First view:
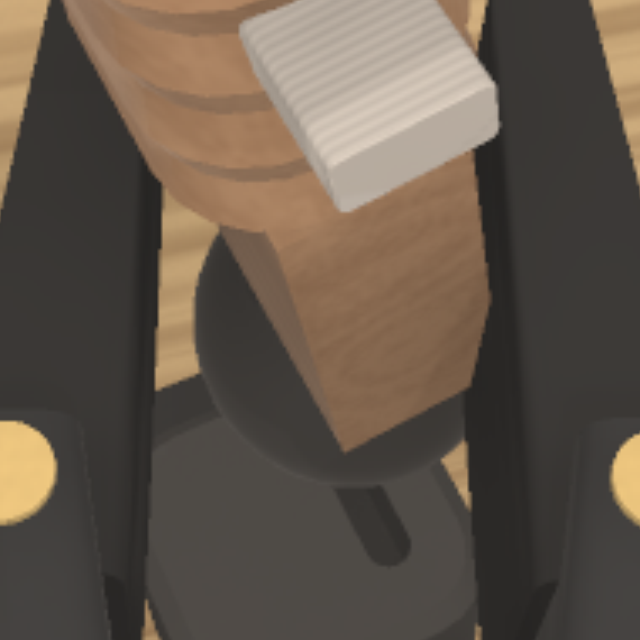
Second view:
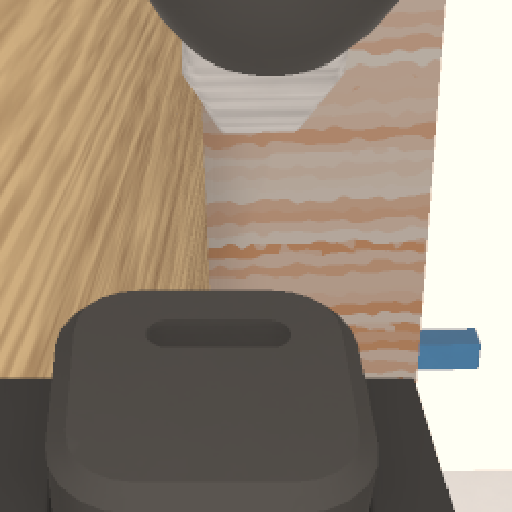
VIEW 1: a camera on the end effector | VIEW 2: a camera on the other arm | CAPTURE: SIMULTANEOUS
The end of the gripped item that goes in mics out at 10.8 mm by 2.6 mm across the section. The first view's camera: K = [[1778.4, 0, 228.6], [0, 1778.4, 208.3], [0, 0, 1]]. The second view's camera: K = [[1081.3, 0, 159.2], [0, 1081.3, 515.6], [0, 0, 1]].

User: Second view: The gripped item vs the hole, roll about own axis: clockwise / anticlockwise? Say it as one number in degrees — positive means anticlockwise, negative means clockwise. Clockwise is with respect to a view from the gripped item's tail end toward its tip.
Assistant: 1
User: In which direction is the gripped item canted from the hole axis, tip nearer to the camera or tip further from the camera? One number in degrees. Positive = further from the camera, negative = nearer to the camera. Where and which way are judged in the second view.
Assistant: 7
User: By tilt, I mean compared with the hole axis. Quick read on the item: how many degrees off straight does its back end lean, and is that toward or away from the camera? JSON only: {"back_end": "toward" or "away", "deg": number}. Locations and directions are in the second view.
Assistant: {"back_end": "toward", "deg": 7}
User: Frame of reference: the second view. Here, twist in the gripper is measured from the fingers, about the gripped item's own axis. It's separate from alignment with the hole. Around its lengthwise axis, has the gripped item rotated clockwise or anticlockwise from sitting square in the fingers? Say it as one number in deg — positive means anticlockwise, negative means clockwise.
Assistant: 26
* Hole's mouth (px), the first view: x=364, y=500
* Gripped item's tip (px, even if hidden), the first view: x=376, y=429
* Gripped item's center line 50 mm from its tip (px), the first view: x=263, y=29
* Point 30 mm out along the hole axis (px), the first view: x=362, y=326
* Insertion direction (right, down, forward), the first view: [0.07, 0.52, 0.85]
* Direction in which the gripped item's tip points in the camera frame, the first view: [0.18, 0.48, 0.86]
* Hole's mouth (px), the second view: x=218, y=333
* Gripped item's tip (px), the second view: x=259, y=126
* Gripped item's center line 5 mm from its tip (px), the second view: x=264, y=59
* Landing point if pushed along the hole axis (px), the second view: x=244, y=333
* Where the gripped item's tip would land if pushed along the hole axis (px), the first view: x=376, y=523
